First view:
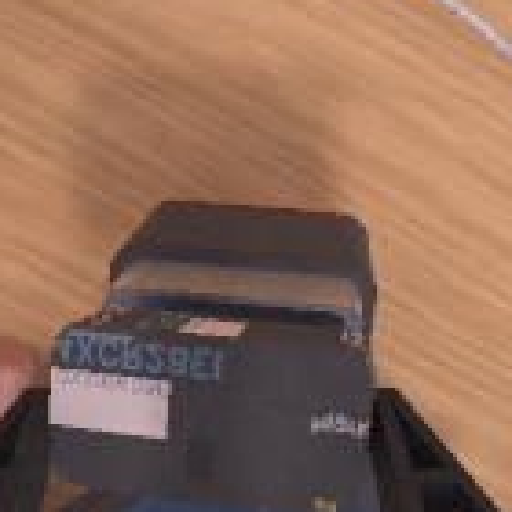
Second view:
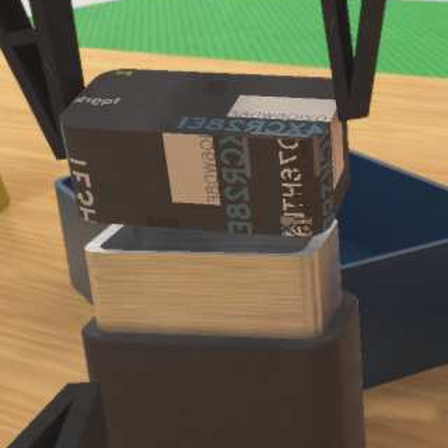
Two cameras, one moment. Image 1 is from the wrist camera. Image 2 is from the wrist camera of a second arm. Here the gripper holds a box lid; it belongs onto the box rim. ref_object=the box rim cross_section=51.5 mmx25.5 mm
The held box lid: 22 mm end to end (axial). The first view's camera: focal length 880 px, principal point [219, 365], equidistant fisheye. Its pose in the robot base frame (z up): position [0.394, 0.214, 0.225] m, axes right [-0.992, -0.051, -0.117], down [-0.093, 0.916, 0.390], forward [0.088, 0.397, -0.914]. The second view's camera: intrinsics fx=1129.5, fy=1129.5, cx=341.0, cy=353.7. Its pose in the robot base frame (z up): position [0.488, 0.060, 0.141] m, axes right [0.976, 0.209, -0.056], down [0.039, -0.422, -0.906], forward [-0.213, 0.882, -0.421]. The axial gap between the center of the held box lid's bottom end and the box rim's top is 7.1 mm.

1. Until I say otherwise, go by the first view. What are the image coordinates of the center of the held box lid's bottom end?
[224, 392]
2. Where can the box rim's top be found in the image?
[229, 355]
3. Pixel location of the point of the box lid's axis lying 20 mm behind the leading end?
[206, 418]
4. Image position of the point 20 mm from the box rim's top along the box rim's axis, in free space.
[217, 398]
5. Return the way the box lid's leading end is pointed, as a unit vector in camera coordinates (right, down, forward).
[0.16, -0.19, 0.97]
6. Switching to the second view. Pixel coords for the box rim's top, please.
[212, 234]
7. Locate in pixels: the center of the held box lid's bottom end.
[215, 195]
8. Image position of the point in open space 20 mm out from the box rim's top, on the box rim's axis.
[202, 143]
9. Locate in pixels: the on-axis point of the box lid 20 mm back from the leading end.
[205, 110]
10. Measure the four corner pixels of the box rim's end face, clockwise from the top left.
[78, 251], [124, 214], [340, 217], [314, 256]
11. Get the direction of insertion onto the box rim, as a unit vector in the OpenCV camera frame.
[0.06, 0.91, 0.42]
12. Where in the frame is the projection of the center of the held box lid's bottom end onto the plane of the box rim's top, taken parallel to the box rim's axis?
[219, 226]
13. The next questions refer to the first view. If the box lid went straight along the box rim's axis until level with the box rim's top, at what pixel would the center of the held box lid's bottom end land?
[228, 378]
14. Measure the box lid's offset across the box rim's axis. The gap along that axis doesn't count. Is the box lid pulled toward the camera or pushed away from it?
pushed
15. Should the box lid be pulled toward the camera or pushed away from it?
pulled
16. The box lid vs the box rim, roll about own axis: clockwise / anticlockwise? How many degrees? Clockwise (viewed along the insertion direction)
0°
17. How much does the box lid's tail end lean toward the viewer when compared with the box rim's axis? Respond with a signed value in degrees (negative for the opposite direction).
11
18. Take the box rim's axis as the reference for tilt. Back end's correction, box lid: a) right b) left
a
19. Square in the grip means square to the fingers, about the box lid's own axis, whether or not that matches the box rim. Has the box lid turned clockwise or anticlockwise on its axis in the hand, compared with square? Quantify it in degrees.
Clockwise, 5°
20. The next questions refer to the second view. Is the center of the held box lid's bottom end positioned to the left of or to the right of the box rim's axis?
Right
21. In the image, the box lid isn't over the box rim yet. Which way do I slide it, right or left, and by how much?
Left, 1.6 mm
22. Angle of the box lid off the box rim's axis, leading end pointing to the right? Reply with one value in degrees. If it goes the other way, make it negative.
1
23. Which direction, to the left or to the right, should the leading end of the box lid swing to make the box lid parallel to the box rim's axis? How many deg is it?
Left, 1°
